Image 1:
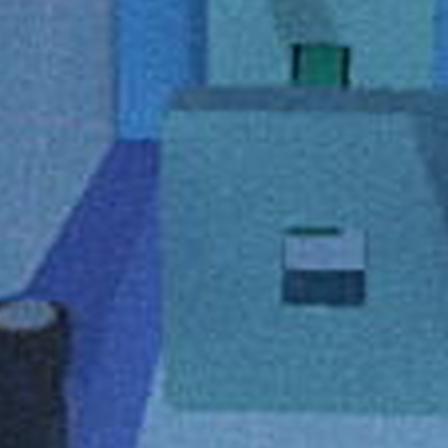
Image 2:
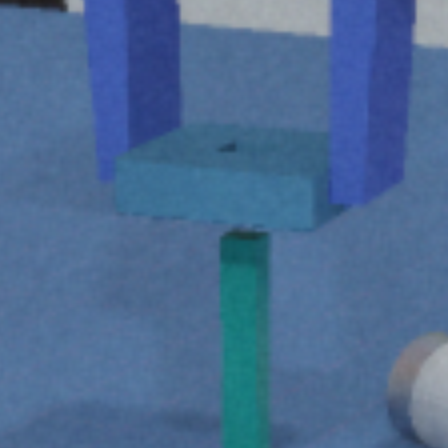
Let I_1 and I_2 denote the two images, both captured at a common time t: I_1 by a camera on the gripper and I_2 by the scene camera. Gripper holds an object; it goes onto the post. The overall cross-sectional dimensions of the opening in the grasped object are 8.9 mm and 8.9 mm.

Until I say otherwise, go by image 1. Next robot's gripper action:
Move the object 1 mm to the left. Then guide it straight on.
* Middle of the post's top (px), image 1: (315, 210)
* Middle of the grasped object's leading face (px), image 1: (325, 232)
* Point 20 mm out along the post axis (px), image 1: (312, 289)
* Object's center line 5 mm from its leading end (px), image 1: (324, 252)
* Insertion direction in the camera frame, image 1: [0.00, -0.22, 0.98]
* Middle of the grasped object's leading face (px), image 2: (250, 200)
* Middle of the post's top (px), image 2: (244, 234)
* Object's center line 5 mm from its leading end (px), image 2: (250, 170)
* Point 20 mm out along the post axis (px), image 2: (243, 115)
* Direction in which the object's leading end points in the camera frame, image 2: [-0.03, 0.92, 0.40]
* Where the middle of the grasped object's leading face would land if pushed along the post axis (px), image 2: (251, 235)
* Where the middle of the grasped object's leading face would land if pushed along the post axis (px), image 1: (325, 211)
